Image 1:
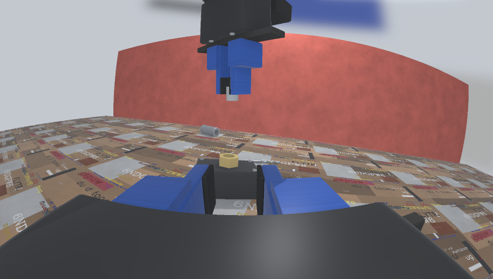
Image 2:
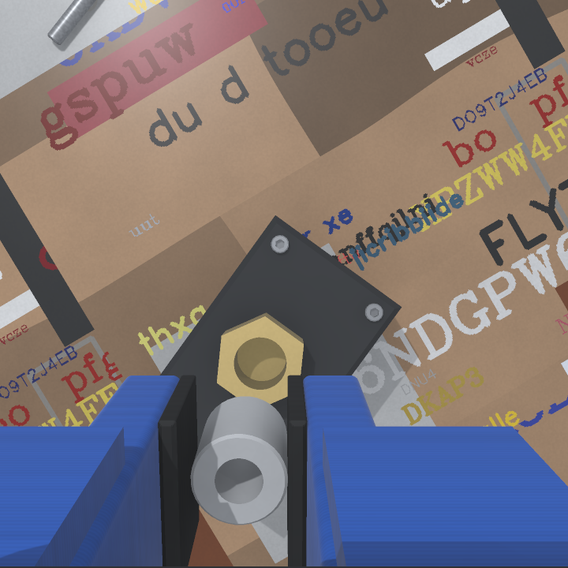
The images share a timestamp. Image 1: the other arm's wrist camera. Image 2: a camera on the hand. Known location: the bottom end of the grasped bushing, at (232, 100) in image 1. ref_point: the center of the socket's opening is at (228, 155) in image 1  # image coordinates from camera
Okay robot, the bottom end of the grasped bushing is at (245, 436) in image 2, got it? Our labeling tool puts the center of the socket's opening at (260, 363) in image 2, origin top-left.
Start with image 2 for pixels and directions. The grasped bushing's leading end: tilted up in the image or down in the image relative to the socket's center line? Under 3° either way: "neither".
up

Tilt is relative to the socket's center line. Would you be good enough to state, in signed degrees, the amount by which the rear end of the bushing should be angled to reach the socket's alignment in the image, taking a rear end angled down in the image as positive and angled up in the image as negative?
-7.2°

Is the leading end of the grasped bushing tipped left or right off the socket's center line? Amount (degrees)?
0.3° left

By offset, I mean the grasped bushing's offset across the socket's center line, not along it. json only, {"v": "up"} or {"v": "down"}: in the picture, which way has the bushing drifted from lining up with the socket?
{"v": "down"}

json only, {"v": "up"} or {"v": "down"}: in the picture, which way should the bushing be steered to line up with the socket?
{"v": "up"}
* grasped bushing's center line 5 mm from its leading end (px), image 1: (232, 95)
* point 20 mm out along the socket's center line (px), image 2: (256, 378)
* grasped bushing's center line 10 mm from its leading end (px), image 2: (241, 465)
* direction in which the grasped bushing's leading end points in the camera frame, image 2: [0.00, -0.17, 0.99]
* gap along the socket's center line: 60 mm
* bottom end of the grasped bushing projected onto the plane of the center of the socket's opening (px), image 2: (260, 368)
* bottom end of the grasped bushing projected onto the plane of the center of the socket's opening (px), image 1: (228, 155)

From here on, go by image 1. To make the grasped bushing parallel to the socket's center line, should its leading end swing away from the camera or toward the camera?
toward
